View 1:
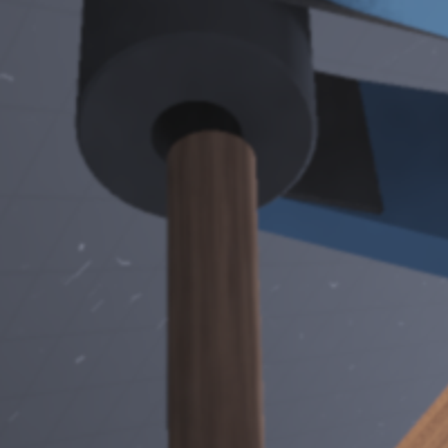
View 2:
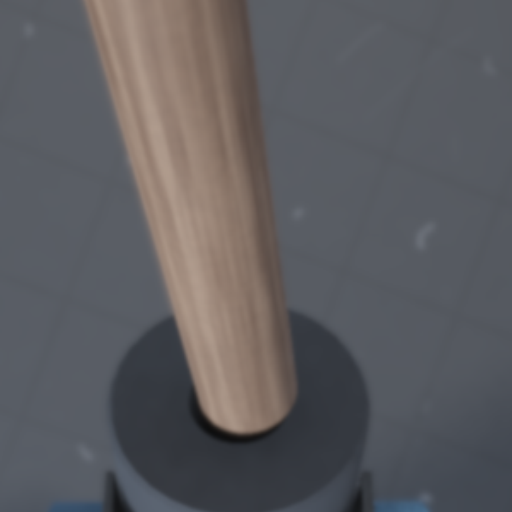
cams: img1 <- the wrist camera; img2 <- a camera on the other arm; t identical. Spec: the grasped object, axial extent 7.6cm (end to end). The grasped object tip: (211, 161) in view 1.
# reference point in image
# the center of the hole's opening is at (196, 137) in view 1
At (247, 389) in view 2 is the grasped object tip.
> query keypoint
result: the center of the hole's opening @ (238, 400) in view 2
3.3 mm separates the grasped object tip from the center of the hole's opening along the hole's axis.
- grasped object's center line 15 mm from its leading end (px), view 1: (213, 310)
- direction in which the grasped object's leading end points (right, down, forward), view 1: [-0.03, -0.92, 0.39]
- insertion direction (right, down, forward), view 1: [-0.02, -0.86, 0.50]
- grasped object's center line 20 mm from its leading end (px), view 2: (212, 219)
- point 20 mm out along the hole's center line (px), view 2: (239, 230)
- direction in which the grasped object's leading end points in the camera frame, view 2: [0.10, 0.55, 0.83]
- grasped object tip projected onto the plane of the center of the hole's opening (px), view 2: (247, 411)
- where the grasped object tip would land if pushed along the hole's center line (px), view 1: (210, 134)
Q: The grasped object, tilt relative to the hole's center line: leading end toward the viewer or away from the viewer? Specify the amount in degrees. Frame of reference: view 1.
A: 7 deg toward
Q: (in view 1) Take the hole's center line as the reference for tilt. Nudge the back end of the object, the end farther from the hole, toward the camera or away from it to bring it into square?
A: Toward the camera
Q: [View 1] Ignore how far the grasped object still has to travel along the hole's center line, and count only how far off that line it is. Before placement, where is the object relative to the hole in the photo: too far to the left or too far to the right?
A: It's too far to the right.
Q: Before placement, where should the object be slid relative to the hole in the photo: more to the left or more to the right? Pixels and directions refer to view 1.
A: It should be slid more to the left.
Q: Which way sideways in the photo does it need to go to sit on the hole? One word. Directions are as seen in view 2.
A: left
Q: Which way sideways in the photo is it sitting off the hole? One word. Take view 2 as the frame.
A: right
